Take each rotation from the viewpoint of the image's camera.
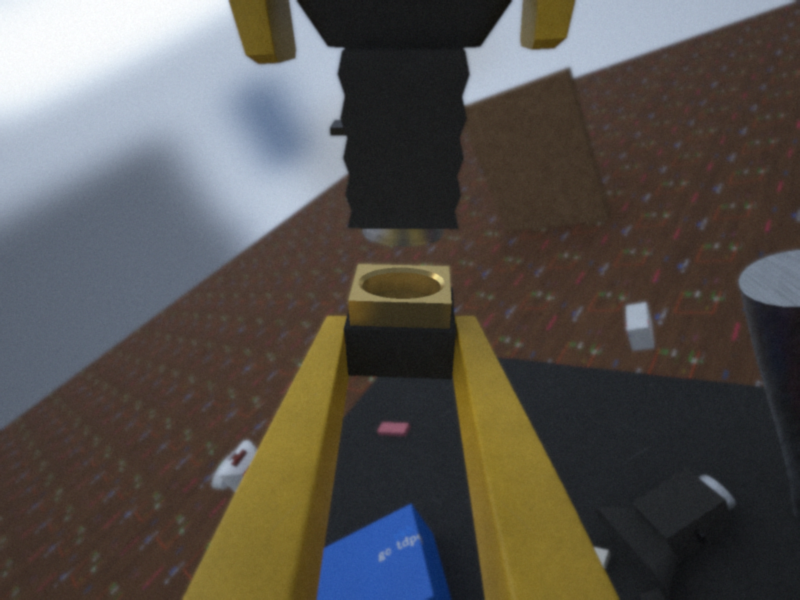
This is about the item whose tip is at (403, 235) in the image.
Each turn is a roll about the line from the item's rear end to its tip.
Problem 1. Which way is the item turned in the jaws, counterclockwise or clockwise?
Counterclockwise
